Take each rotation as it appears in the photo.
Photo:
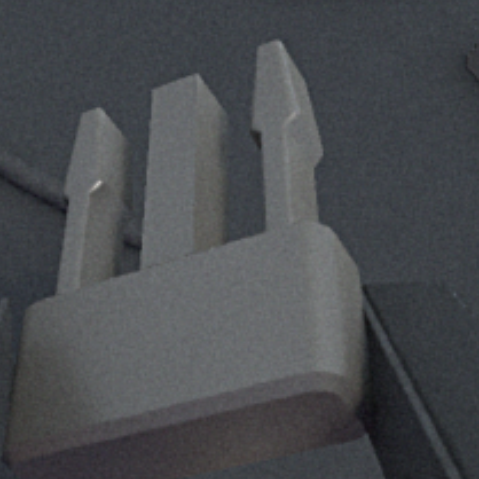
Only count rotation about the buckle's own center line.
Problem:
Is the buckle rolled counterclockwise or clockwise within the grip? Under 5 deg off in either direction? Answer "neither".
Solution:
Counterclockwise
